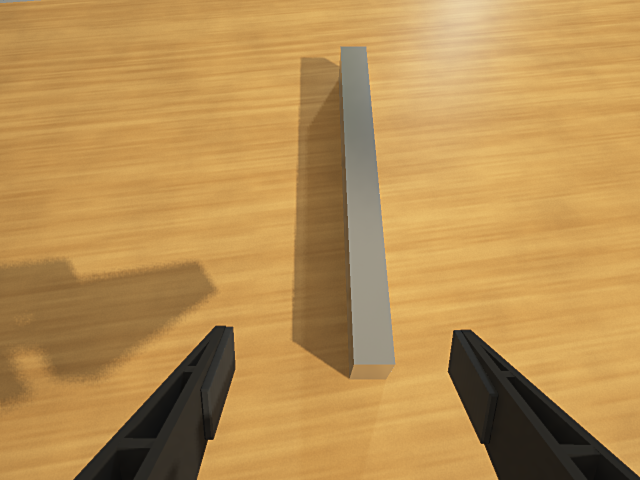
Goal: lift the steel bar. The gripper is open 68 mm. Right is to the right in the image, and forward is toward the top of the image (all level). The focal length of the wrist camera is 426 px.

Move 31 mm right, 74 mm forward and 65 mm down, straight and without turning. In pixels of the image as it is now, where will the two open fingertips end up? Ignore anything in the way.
(326, 247) and (453, 249)

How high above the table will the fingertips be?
39 mm

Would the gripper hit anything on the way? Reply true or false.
false
